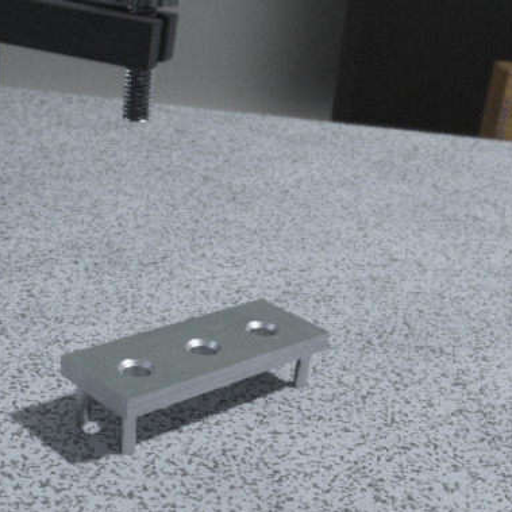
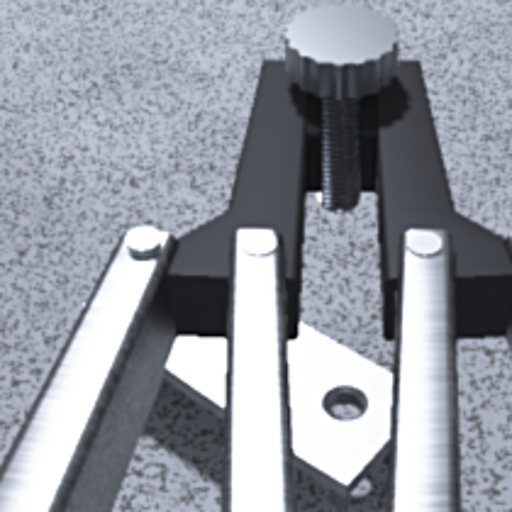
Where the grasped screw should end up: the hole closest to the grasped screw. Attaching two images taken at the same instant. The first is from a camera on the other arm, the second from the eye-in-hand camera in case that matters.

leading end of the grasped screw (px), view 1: (136, 119)
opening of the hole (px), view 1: (136, 367)
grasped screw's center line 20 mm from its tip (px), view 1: (140, 45)
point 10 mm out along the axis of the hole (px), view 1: (138, 338)
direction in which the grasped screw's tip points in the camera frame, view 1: [-0.10, 0.91, 0.41]
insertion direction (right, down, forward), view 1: [-0.10, 0.91, 0.41]
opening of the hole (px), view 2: (345, 402)
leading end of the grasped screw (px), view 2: (339, 200)
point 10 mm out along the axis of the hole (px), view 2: (345, 379)
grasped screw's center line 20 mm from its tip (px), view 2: (340, 117)
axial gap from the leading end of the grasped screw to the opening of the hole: 0.0755 m
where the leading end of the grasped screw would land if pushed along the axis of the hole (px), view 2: (336, 421)
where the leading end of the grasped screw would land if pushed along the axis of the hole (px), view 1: (120, 361)
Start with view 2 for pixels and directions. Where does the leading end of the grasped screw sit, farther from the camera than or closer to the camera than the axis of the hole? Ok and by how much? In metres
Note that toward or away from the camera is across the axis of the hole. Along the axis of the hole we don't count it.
0.0057 m closer
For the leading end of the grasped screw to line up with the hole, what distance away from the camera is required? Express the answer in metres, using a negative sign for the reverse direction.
0.0057
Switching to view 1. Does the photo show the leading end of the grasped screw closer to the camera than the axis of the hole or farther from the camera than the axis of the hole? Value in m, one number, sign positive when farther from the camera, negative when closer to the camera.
0.0034
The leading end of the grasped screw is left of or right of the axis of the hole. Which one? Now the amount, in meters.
0.0050 m left
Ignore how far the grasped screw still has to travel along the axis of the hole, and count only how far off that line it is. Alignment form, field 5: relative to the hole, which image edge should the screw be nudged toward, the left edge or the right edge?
Right edge
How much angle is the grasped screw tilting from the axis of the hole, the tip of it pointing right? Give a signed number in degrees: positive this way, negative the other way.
0
